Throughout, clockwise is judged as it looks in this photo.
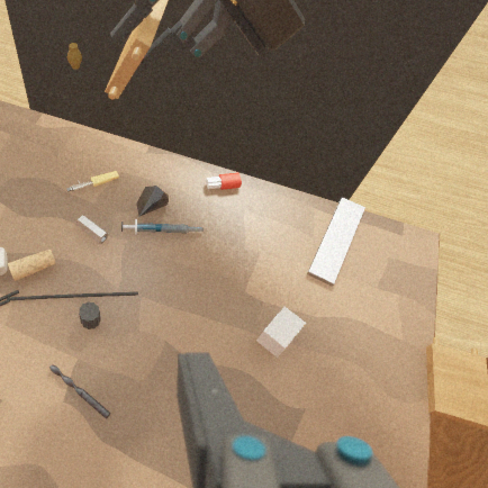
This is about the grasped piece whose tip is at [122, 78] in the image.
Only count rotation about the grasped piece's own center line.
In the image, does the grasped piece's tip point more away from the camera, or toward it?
toward
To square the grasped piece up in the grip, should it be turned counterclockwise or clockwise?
clockwise
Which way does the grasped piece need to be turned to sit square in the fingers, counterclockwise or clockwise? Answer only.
clockwise
